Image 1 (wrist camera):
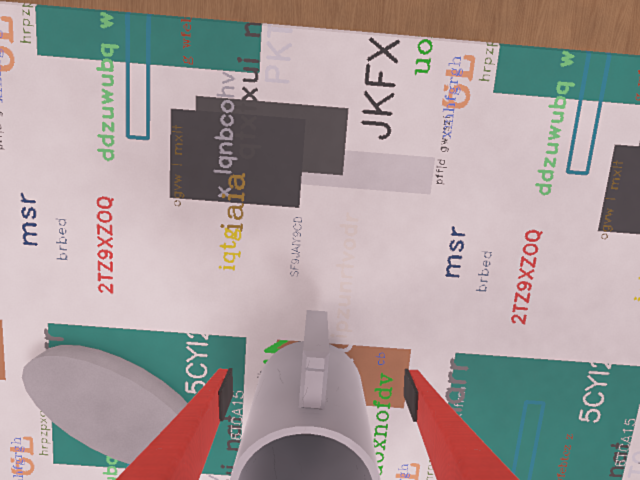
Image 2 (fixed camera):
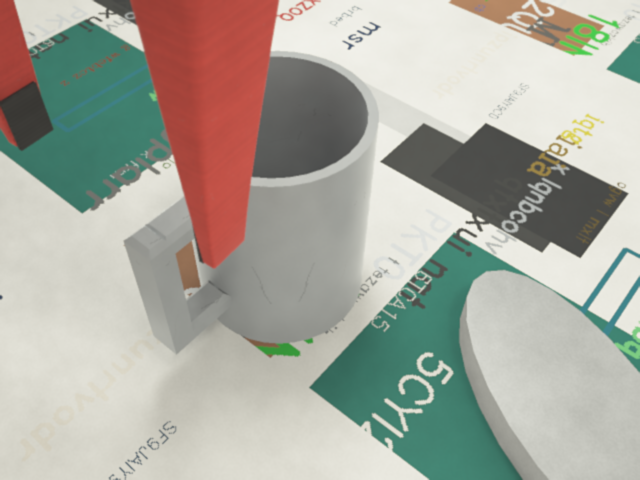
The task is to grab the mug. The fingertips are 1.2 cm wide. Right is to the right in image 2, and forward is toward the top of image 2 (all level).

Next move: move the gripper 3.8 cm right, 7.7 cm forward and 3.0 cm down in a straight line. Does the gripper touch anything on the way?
Yes
